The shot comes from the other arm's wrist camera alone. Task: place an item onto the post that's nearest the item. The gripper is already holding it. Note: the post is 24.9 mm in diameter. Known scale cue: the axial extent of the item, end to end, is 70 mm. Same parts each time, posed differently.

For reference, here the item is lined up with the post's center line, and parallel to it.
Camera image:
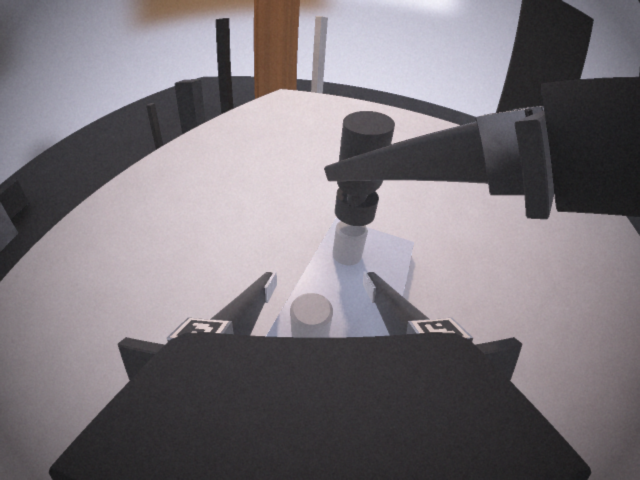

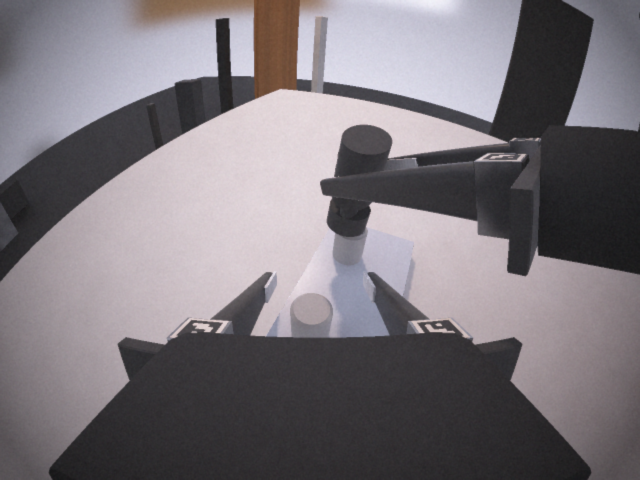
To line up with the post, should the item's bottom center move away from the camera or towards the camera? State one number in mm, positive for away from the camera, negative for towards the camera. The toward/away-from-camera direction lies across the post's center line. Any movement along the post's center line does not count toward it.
1
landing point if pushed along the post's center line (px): (345, 227)

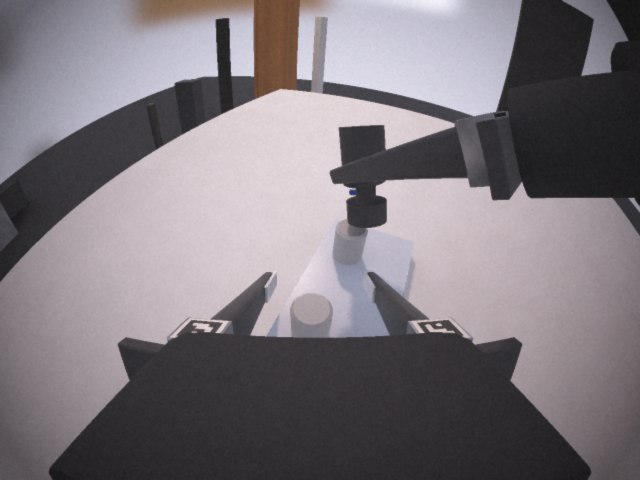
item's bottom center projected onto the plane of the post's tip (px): (365, 228)

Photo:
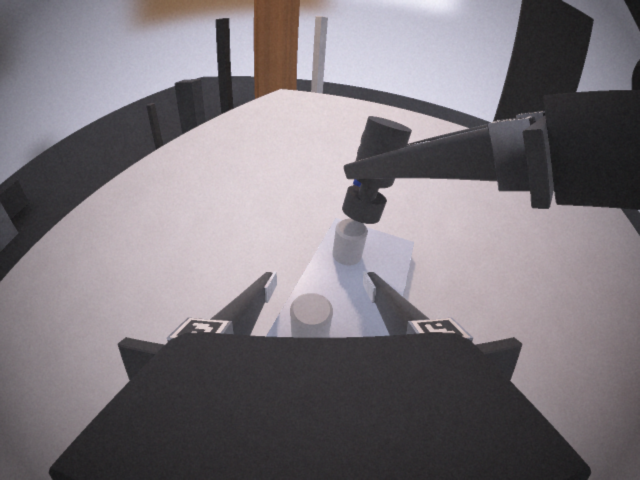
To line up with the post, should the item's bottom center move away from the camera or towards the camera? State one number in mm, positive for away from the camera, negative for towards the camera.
-4
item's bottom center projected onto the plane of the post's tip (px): (358, 224)

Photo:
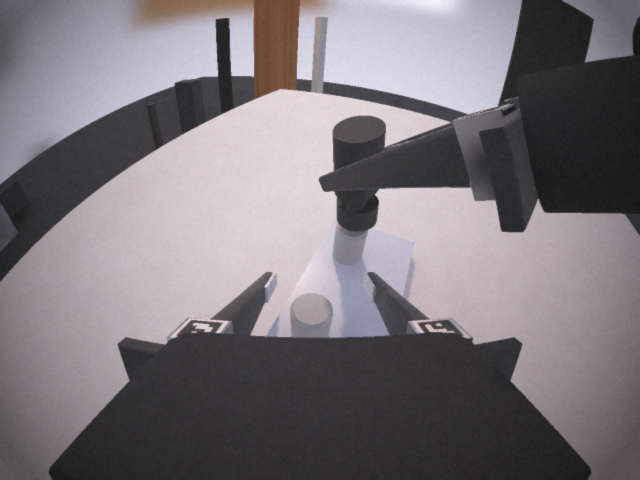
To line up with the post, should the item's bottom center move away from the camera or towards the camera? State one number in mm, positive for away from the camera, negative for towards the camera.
1
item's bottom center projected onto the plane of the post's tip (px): (354, 228)

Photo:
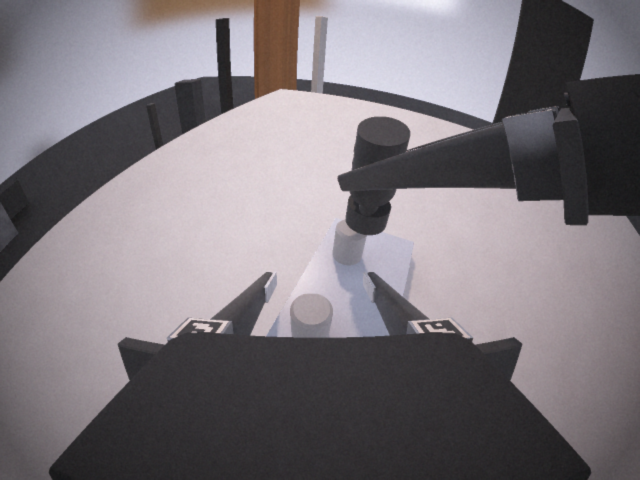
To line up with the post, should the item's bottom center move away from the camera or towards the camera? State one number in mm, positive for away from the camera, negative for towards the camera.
6
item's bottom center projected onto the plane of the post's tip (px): (362, 234)

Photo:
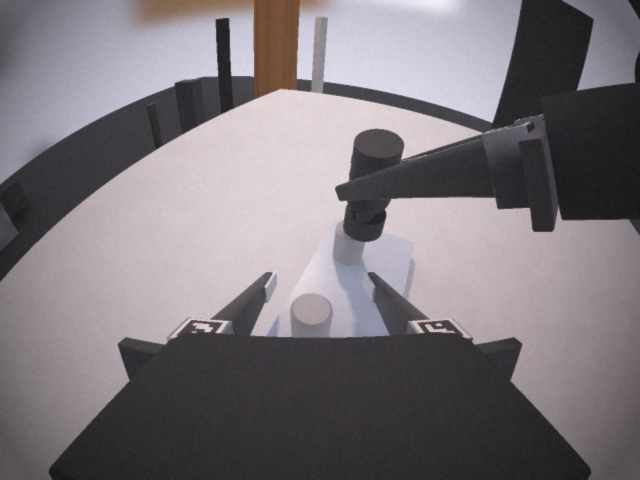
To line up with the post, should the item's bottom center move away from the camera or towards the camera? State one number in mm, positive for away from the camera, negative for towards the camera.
2
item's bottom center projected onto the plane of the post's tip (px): (362, 231)

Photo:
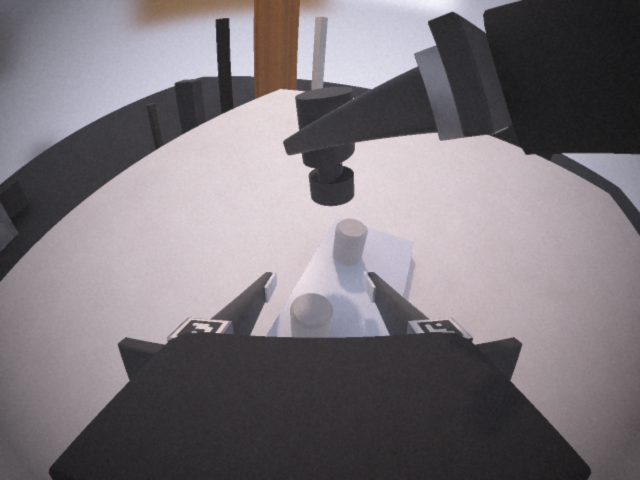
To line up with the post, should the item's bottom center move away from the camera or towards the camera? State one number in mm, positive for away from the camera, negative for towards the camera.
4
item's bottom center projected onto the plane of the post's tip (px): (329, 227)
